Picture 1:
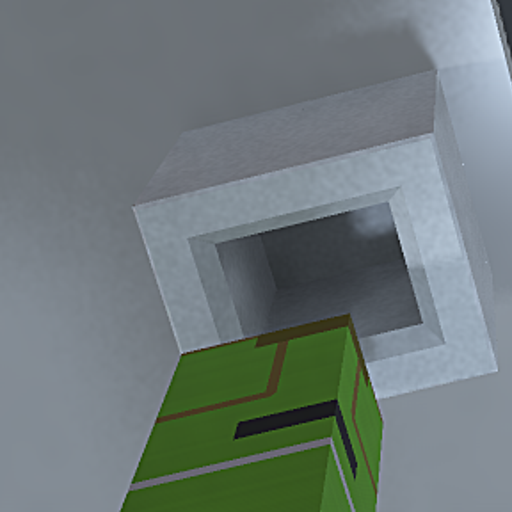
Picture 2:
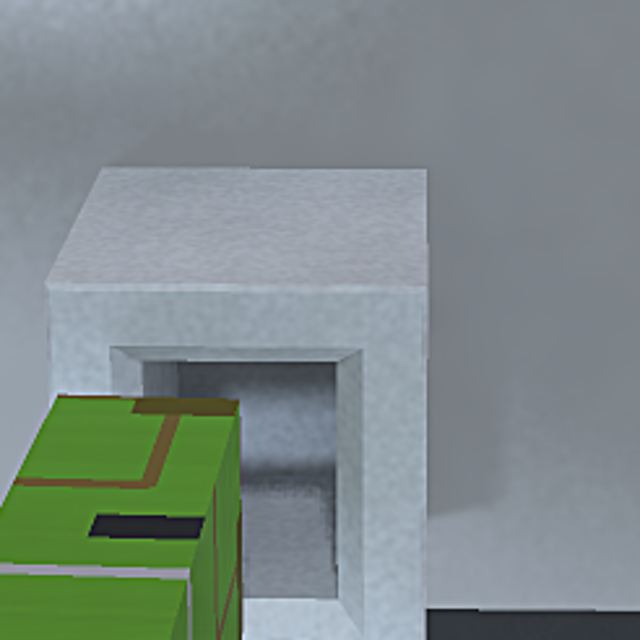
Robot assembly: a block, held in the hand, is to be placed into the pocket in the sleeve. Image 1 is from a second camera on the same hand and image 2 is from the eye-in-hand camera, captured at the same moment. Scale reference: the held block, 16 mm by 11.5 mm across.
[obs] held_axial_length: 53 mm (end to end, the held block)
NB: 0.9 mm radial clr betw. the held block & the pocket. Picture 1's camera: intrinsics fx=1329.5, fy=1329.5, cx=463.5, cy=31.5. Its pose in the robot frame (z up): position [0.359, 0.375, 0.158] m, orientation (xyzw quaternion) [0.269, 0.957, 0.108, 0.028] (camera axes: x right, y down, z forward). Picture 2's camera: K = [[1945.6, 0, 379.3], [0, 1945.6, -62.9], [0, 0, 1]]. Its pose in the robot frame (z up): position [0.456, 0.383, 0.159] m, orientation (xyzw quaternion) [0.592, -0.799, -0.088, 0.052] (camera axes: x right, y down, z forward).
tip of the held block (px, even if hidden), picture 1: (284, 384)
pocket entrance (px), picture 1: (317, 291)
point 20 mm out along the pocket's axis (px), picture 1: (293, 390)
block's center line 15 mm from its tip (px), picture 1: (262, 477)
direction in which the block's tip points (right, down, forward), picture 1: [-0.01, -0.25, 0.97]
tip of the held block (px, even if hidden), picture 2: (153, 508)
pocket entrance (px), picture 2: (238, 494)
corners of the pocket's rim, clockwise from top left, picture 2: (137, 372), (335, 373), (336, 613), (144, 611)
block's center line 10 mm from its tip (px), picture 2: (124, 591)
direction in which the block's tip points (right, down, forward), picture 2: [0.06, -0.20, 0.98]
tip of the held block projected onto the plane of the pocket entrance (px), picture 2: (170, 445)
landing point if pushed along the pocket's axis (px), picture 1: (295, 341)
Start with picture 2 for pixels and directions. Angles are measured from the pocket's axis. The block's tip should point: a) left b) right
a
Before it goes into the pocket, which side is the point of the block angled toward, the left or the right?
It's angled toward the right.
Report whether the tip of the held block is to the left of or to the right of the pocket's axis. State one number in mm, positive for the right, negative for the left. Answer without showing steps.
-5
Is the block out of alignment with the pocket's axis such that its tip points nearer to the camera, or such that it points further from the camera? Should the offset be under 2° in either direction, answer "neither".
neither
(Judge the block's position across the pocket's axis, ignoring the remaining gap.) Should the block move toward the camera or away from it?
away
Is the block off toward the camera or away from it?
toward
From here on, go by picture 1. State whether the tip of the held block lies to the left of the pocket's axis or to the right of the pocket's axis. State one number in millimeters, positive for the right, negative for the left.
-1
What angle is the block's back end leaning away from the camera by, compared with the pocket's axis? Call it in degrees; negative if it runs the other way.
2
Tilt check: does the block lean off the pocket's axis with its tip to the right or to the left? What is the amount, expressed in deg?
left, 1°
